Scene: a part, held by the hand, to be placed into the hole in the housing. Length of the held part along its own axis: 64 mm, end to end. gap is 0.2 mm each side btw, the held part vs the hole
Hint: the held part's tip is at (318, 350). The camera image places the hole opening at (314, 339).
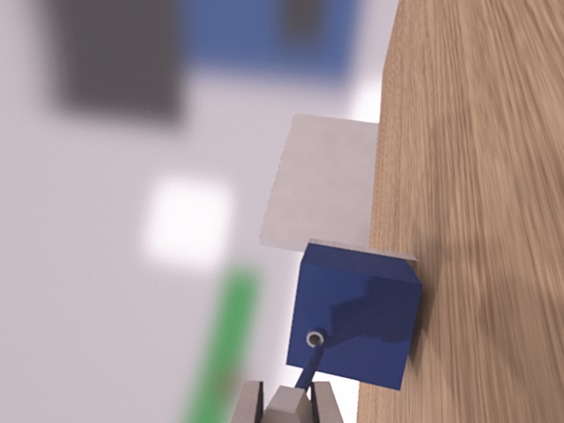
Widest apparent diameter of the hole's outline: 12 px
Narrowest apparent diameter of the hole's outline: 11 px
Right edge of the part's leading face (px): (324, 352)
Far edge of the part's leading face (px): (317, 356)
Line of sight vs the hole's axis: 30 degrees
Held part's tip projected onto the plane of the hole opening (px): (318, 348)
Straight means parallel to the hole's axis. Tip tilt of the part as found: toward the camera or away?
As found, the tip is tilted 5° away from the camera.
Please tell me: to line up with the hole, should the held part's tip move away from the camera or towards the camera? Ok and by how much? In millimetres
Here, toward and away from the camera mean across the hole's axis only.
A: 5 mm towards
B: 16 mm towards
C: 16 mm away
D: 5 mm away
A
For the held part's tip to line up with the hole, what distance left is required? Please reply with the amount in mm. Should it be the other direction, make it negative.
3
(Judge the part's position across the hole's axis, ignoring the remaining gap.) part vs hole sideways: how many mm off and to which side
3 mm, right
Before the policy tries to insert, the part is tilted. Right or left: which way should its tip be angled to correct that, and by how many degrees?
Left, 9 degrees
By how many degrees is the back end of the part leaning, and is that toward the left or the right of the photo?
9°, toward the left.
